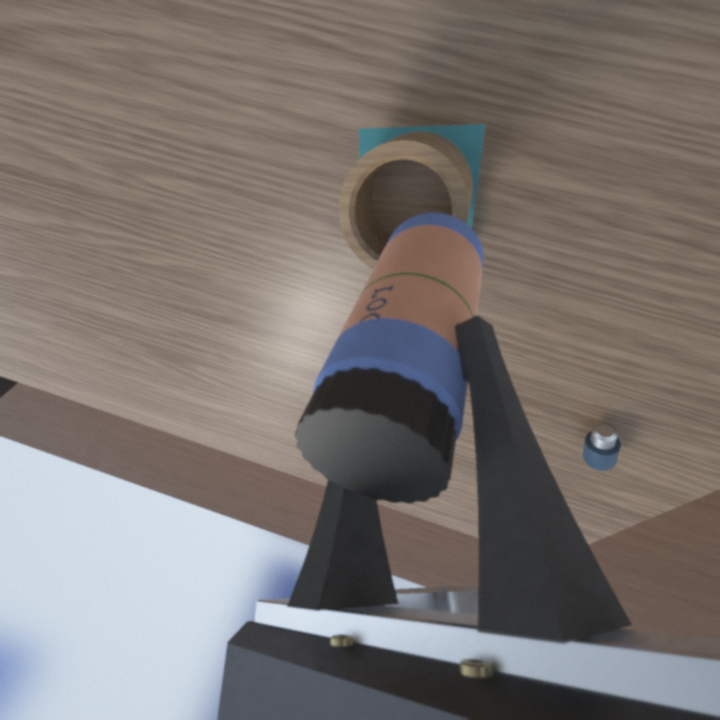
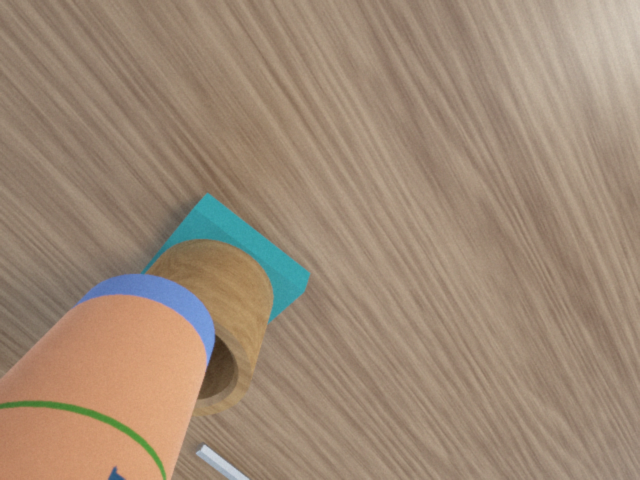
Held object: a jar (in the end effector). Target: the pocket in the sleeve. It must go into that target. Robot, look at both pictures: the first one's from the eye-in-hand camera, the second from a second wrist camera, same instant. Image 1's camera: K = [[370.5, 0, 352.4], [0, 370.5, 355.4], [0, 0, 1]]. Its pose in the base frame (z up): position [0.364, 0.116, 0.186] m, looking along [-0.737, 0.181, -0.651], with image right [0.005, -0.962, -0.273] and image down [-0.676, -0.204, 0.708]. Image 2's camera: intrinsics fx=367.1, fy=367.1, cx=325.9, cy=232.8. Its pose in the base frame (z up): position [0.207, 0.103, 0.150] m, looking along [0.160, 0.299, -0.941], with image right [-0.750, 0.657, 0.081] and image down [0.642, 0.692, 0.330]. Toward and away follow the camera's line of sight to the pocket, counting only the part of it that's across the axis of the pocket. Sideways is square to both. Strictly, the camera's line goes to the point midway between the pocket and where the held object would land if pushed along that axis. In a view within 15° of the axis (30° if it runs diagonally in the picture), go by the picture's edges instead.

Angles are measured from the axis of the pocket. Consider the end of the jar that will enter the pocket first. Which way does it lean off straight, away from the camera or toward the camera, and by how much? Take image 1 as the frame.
Toward the camera, 8°
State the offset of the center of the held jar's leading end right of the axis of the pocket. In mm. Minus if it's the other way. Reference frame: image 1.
19.5
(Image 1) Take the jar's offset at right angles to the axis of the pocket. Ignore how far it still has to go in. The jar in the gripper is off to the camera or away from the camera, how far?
Away from the camera, 7.6 mm.
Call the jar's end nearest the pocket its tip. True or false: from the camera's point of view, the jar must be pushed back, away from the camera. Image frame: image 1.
False
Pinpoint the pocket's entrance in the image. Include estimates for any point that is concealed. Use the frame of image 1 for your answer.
(400, 215)
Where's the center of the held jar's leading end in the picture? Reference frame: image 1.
(433, 258)
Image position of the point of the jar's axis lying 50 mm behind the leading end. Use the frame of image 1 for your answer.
(408, 336)
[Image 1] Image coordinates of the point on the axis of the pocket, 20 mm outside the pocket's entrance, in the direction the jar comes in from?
(390, 230)
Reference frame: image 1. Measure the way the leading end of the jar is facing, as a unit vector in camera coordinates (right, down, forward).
[0.30, -0.67, 0.68]
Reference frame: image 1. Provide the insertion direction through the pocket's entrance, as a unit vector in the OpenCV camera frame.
[0.29, -0.56, 0.78]
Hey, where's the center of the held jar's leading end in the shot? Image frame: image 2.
(149, 327)
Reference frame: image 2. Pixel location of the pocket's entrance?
(173, 365)
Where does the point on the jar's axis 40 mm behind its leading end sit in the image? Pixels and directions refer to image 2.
(71, 456)
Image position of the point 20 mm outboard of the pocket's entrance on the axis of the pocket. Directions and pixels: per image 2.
(144, 420)
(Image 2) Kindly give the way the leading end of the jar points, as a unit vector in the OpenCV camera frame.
[-0.07, -0.38, 0.92]
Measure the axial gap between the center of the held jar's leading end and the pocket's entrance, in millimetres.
5.2 mm
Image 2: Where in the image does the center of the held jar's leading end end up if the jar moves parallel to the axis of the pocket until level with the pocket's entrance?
(157, 316)
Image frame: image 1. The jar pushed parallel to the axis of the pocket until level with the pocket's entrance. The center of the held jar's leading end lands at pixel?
(435, 253)
